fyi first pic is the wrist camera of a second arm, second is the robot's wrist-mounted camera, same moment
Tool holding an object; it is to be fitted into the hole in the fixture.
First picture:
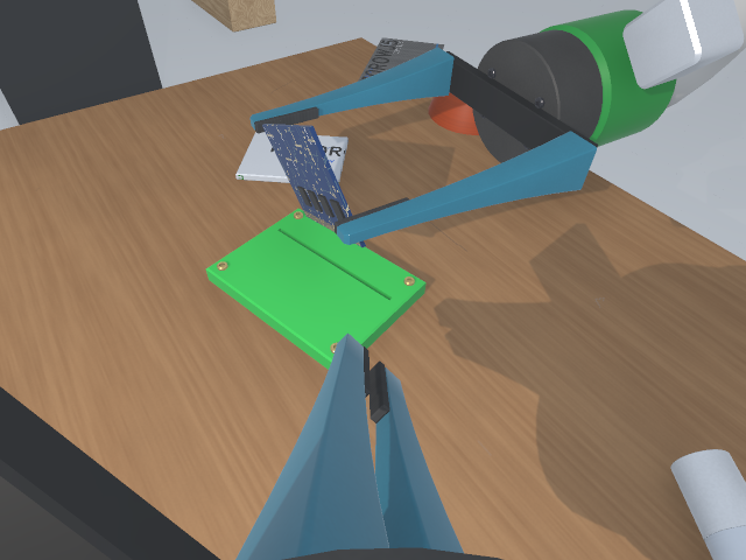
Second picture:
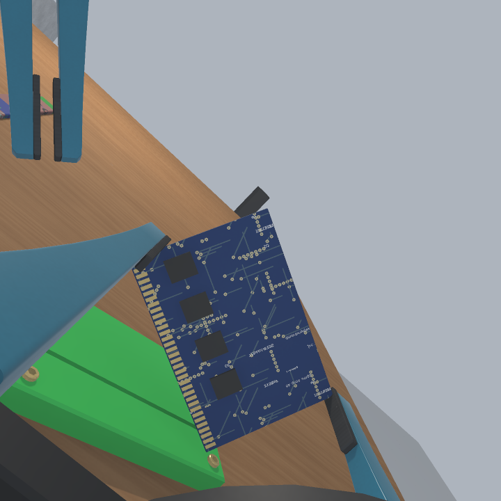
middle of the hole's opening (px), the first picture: (331,261)
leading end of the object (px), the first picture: (332,229)
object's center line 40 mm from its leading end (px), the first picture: (292,143)
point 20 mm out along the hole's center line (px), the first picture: (329,228)
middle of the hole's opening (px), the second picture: (130,393)
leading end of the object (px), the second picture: (168,359)
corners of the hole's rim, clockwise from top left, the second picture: (39,344), (203,429), (204,433), (38,348)
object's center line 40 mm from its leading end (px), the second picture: (280,313)
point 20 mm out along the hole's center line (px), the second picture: (170,353)
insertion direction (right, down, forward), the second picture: [-0.69, 0.71, 0.13]
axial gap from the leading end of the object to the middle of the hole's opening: 18.6 mm
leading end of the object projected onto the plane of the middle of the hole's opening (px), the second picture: (130,396)
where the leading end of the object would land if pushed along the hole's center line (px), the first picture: (333,260)
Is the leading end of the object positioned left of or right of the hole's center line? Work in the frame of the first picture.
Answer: right
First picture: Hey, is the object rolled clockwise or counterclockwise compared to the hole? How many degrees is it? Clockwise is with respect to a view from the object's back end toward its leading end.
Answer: clockwise, 20°
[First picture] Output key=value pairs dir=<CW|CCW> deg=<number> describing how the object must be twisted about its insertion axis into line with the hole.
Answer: dir=CCW deg=20
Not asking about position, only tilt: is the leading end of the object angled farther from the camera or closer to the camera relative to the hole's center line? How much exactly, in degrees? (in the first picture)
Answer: closer, 20°
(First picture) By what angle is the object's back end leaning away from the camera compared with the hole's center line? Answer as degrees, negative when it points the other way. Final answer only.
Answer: +20
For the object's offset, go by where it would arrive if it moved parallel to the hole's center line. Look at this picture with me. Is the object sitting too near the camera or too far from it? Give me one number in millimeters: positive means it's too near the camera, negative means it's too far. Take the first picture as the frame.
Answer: -1.1 mm
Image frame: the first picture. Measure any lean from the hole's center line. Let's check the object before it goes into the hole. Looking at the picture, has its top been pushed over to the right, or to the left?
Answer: Left
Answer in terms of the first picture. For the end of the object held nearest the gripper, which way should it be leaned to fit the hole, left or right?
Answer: right
